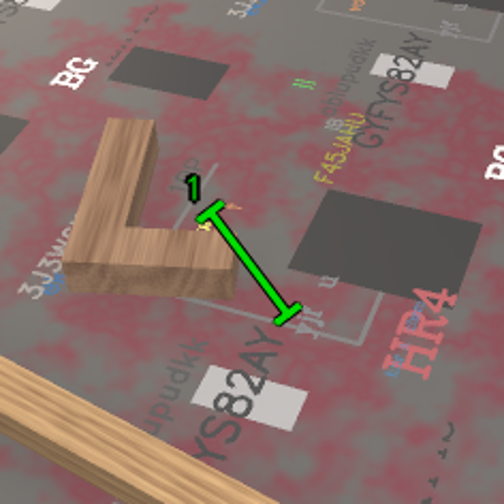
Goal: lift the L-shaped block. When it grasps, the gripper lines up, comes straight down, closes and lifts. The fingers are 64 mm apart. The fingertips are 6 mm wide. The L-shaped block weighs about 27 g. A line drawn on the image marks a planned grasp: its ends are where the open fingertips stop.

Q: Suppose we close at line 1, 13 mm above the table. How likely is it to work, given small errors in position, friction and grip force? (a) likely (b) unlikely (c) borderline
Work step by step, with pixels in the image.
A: Open fingertips: [210, 211] and [287, 314]
Way in: clear.
The fingers overlap it by 4 mm from their tips.
They meet a corner or a slope.
That's too steep for friction to hold.
Answer: b
